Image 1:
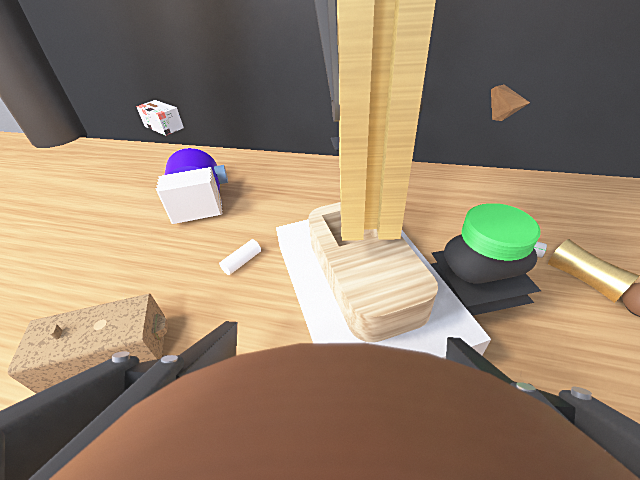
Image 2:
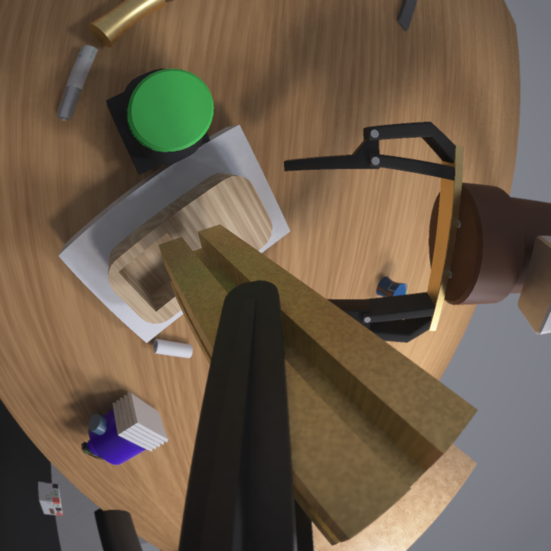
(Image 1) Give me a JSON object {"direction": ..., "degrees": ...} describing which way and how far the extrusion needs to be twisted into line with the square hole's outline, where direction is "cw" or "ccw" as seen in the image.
{"direction": "ccw", "degrees": 19}
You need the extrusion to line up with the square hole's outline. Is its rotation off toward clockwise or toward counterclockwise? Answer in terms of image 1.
It's off toward clockwise.
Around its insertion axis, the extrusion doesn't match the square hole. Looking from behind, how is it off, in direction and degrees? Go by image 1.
Clockwise by 19°
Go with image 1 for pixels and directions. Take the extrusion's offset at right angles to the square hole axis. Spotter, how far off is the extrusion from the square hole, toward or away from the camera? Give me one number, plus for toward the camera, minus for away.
+17.2 mm
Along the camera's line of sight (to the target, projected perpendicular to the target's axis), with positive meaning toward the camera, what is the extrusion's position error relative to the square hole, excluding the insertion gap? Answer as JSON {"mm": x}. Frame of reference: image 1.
{"mm": 17.2}
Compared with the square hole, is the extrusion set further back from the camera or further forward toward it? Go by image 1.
Further forward
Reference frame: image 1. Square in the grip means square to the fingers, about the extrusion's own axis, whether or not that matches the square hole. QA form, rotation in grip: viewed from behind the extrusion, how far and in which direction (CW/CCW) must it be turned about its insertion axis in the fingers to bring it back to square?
5° CCW
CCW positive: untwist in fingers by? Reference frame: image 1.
+5°
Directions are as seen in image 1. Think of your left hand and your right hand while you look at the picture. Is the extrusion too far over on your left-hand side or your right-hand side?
It's too far over on the right-hand side.
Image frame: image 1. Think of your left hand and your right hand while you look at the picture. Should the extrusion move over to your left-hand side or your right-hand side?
It should move over to the left-hand side.
